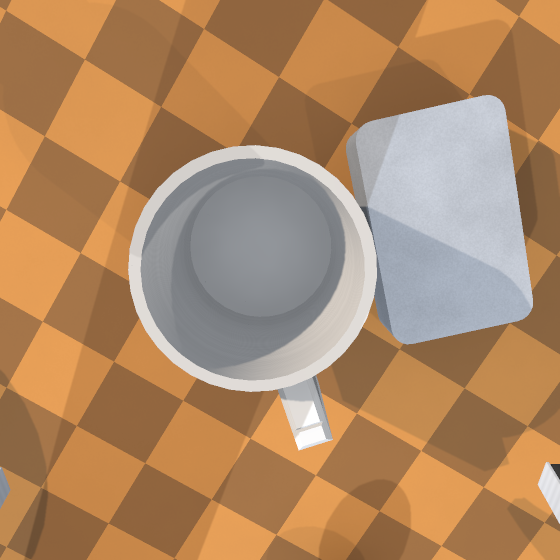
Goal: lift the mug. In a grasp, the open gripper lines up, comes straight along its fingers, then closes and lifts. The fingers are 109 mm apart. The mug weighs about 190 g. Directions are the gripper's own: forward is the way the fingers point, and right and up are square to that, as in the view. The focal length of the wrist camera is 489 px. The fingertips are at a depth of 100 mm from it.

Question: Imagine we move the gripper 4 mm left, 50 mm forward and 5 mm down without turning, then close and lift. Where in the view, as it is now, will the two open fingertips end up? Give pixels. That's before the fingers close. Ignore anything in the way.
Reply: (78, 348) and (444, 346)

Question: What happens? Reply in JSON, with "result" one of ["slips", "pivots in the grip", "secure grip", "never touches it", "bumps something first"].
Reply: {"result": "slips"}

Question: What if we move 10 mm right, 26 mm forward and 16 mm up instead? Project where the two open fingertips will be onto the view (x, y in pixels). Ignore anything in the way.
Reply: (86, 338) and (548, 335)
